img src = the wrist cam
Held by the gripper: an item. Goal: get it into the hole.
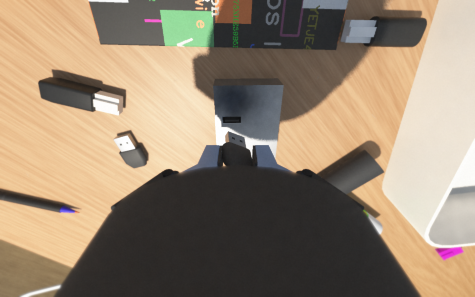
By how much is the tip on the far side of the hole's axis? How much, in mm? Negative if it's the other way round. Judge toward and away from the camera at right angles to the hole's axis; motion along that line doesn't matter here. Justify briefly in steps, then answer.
Tip at (234, 136), hole at (231, 119)
Gap along the axis ≈ 13.4 mm
Pushed straight in, it lands at (234, 127)
Its miss has a component of 7.2 px further from the camera
Scale that way ≈ 1.35 px/mm
Offset = 7.2 / 1.35 = 5.3 mm
So: 5.3

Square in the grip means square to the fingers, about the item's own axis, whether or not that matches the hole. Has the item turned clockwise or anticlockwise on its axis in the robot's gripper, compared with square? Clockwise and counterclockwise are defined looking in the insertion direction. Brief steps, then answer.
Across its tip, its midline runs from (226, 133) to (242, 139)
Square in the fingers, that would run from (225, 136) to (244, 135)
So it's rolled about 29° clockwise
So: clockwise

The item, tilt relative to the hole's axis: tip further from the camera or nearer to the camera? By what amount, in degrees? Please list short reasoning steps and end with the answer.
Tip at (234, 136)
20 mm back along its center line: (237, 158)
If it were straight, that would be at (235, 153)
The difference has a component of 5.5 px further from the camera
At about 1.5 px/mm, that's 5.5 / 1.5 = 3.7 mm
Its back end leans asin(3.7 / 20) = 11° that way, so its tip points nearer to the camera
So: nearer, 11°

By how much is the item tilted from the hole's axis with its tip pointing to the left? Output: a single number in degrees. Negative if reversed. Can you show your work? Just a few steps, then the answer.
Tip at (234, 136)
20 mm back along its center line: (237, 158)
If it were straight, that would be at (235, 153)
The difference has a component of 2.0 px to the right
At about 1.81 px/mm, that's 2.0 / 1.81 = 1.1 mm
Its back end leans asin(1.1 / 20) = 3° that way, so its tip points to the left
So: 3

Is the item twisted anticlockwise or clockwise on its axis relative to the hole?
clockwise

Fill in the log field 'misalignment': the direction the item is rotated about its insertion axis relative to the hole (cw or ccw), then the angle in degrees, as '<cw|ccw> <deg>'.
cw 29

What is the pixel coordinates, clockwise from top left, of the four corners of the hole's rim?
(222, 116), (241, 116), (240, 123), (222, 123)

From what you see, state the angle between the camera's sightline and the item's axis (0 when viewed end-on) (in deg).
39°
